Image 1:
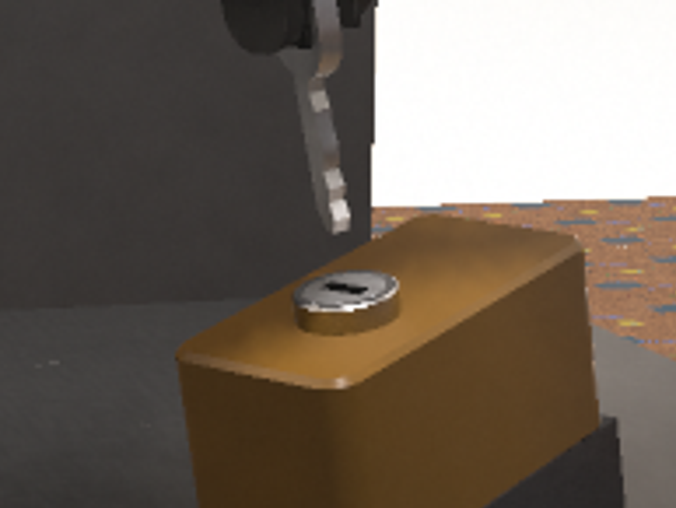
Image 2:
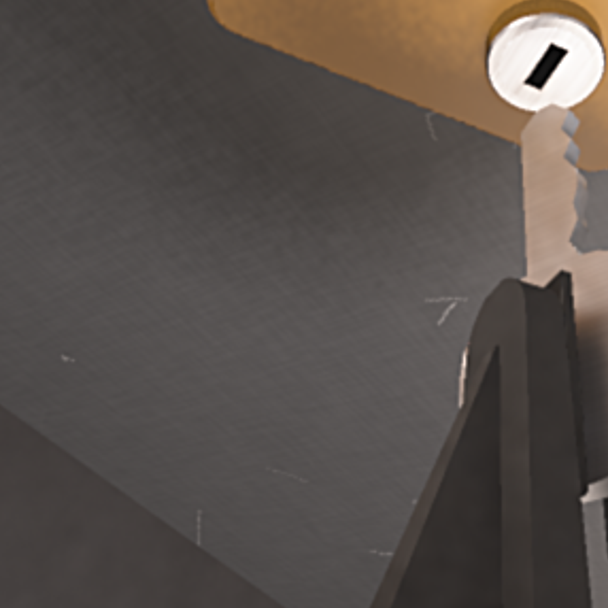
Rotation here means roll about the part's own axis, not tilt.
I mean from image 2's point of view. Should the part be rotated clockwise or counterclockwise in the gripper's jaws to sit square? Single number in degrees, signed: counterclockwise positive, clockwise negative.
28
